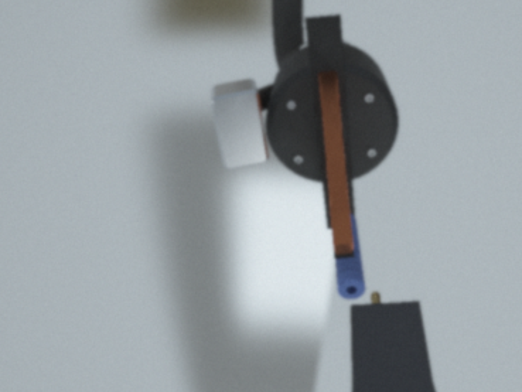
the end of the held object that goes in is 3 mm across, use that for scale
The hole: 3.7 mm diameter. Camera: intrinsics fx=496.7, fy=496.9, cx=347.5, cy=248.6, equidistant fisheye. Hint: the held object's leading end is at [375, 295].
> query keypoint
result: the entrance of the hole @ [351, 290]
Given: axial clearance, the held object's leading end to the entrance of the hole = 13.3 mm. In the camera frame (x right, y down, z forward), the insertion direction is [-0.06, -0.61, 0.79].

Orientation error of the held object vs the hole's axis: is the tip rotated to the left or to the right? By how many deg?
Unclear from this view: somewhere between 4° left and 24° right. I'd look again from closer, or from another side.

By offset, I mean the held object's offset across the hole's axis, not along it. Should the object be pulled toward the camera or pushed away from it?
pushed

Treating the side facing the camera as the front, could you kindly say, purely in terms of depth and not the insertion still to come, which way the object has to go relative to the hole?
Toward the back

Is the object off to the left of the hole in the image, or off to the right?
It's off to the right.

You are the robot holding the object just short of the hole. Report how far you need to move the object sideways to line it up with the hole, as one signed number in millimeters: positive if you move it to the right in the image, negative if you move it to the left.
-7 mm

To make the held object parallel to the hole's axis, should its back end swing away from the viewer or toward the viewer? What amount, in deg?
Can't tell exactly from this view: somewhere between 26° toward and 12° away. I'd look again from closer, or from another side.

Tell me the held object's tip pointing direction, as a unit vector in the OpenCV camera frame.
[-0.01, -0.51, 0.86]

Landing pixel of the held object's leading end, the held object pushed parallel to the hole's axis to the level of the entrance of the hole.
[371, 267]

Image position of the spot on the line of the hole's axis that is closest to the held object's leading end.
[354, 318]
